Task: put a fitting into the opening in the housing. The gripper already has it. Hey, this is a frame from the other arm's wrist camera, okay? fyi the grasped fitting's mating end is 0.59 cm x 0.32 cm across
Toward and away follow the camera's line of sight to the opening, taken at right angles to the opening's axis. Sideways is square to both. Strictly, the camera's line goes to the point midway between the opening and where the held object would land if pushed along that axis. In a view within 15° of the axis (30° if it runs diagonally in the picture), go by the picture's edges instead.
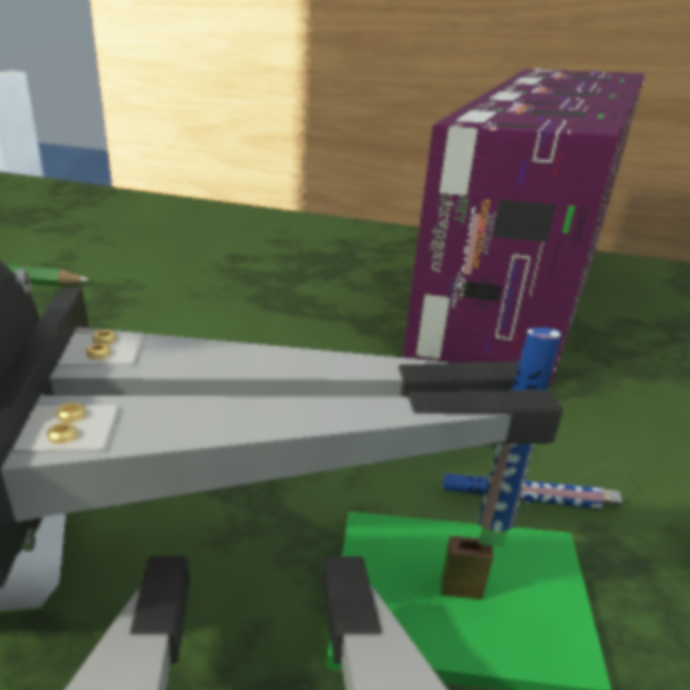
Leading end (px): [490, 541]
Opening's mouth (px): [471, 545]
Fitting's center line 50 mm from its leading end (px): [543, 338]
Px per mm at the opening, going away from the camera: 2.4
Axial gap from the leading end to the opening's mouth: 1.3 mm
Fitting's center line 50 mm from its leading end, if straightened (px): [542, 336]
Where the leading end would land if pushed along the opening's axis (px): [489, 546]
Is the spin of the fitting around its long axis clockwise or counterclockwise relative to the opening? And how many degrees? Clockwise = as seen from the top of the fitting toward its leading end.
Can't tell exactly from this view: probably between 12° clockwise and 21° counterclockwise. I'd look again from closer, or from another side.
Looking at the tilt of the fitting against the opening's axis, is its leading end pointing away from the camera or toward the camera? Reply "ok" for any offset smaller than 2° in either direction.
ok
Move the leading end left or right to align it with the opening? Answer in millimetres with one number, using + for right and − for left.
-4.1
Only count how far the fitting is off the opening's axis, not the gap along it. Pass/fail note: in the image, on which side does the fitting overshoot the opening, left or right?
Right
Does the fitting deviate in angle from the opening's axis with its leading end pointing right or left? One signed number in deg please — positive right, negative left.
0
